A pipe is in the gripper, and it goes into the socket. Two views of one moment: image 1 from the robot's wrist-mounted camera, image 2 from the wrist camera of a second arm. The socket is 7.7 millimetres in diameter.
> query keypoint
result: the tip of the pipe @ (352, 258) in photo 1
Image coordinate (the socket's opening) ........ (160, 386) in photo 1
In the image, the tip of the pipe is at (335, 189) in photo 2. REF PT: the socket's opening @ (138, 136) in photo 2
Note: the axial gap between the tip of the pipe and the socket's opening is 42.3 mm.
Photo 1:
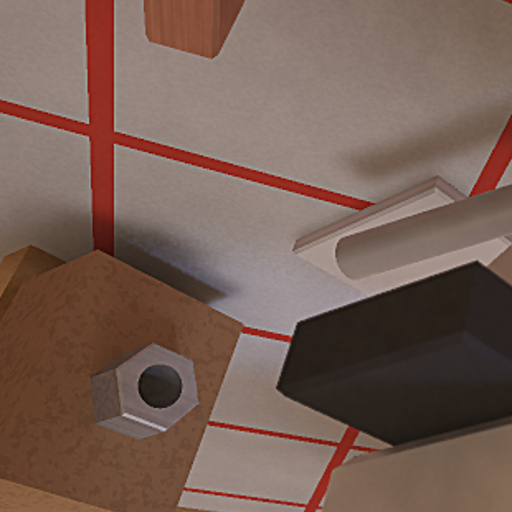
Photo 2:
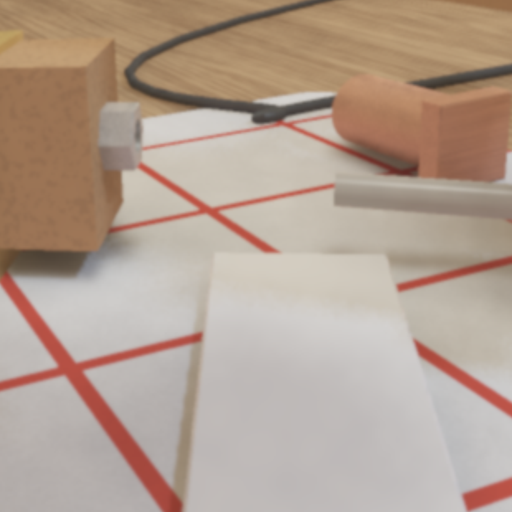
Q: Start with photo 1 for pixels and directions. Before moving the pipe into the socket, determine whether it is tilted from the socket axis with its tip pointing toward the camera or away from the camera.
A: Toward

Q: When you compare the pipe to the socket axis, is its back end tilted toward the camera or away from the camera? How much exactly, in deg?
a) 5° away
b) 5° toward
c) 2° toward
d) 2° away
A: a

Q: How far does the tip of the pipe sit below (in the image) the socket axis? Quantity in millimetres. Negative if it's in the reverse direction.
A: -9.6

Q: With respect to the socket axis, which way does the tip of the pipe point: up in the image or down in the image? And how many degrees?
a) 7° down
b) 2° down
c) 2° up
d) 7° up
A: c

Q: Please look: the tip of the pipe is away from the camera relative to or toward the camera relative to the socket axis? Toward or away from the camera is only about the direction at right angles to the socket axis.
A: Away

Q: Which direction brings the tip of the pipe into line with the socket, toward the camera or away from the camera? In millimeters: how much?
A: Toward, 7.7 mm

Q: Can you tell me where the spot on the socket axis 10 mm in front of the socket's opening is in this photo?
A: (199, 373)

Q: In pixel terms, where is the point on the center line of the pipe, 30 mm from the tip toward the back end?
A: (510, 209)

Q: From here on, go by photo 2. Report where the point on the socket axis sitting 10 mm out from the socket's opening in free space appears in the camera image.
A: (183, 136)

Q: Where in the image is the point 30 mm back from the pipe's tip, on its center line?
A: (485, 200)

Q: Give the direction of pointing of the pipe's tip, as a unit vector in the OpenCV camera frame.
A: [-0.95, -0.07, 0.31]

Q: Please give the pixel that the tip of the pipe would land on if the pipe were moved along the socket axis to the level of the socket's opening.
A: (141, 186)

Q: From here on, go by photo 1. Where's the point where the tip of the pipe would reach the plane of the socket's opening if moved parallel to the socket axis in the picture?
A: (181, 321)

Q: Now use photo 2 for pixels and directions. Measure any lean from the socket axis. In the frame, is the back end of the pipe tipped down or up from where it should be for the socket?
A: down

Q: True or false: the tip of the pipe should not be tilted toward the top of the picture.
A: True
